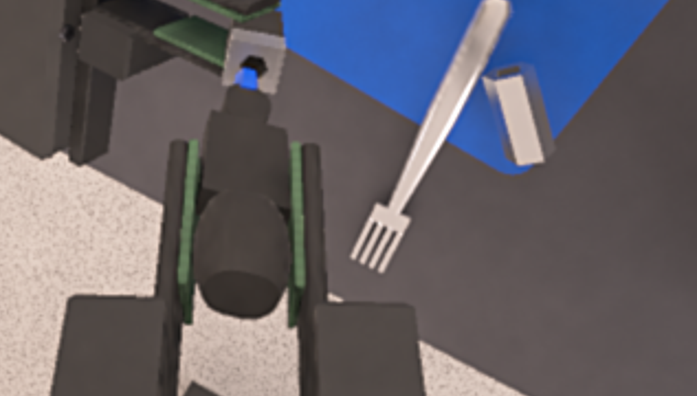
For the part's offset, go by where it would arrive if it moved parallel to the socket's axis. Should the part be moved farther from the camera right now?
No
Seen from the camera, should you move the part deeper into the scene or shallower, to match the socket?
Shallower
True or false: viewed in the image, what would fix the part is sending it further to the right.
True
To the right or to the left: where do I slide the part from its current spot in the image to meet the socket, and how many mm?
To the right, 1.6 mm
